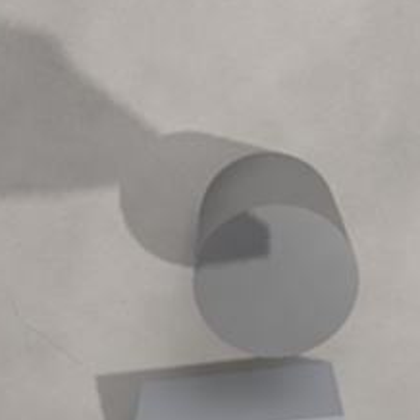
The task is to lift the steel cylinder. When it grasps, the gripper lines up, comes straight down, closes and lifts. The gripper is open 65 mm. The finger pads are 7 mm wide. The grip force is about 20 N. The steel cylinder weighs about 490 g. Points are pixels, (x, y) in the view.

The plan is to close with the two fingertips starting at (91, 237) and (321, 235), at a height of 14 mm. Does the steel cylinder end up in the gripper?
No.
